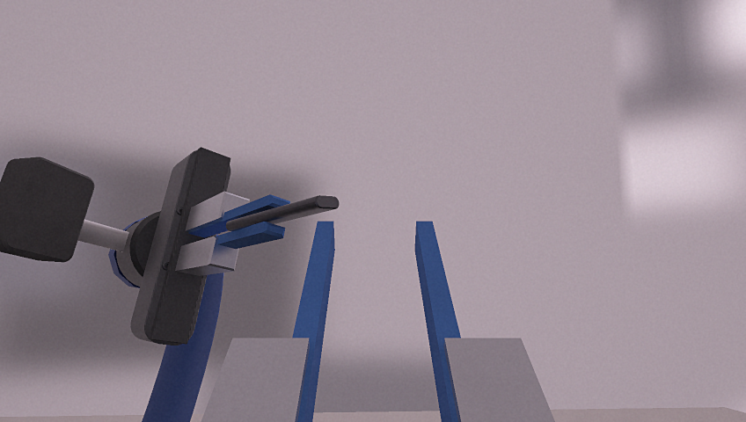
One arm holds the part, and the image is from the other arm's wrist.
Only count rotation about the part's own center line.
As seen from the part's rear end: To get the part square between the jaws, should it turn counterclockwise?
yes
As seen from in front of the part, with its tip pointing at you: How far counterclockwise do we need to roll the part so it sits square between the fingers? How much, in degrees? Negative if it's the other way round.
-16
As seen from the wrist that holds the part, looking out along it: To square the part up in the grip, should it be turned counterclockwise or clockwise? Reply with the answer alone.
counterclockwise
